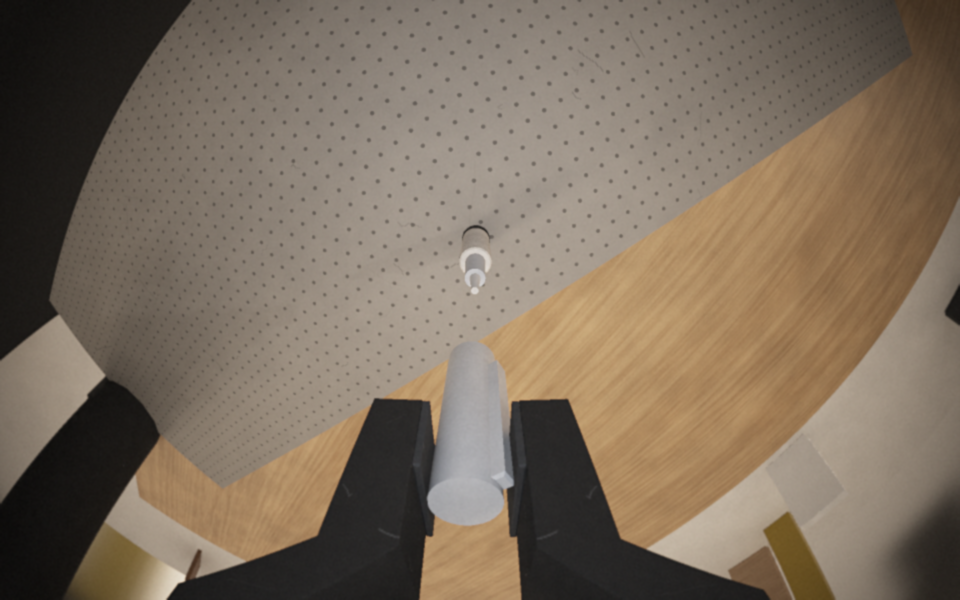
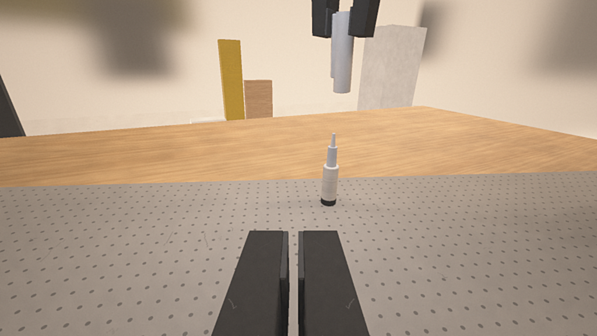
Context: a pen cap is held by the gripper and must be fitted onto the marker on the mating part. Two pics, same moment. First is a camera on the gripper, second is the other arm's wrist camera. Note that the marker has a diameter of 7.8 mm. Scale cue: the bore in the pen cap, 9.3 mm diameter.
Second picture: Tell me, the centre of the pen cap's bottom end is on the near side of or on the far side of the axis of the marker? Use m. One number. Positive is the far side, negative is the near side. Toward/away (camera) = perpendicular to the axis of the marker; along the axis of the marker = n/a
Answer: 0.0067
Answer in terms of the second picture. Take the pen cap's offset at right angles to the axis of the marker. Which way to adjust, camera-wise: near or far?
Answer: Near.
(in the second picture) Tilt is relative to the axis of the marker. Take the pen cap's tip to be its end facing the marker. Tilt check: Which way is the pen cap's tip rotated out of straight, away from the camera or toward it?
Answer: The tip is rotated 6° away from the camera.
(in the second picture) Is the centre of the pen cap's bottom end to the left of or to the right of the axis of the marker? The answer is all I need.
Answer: right
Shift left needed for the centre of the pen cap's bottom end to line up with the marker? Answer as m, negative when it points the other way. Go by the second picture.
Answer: 0.0030
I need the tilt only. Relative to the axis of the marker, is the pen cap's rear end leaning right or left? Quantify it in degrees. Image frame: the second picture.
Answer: 2° left
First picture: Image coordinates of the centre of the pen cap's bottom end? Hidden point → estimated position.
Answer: (471, 361)
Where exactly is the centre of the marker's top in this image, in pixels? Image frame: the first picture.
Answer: (474, 290)
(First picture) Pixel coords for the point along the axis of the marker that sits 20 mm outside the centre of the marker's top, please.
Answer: (474, 321)
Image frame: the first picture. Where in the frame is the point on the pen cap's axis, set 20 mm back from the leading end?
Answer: (469, 405)
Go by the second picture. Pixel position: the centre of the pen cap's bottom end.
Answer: (341, 91)
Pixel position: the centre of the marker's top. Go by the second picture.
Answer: (333, 133)
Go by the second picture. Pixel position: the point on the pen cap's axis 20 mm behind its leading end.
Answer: (343, 60)
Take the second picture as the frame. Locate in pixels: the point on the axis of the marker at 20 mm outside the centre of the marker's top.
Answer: (336, 105)
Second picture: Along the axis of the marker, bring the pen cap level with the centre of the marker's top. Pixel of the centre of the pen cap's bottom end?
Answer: (338, 131)
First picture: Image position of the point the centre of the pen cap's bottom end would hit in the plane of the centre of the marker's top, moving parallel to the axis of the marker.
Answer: (473, 311)
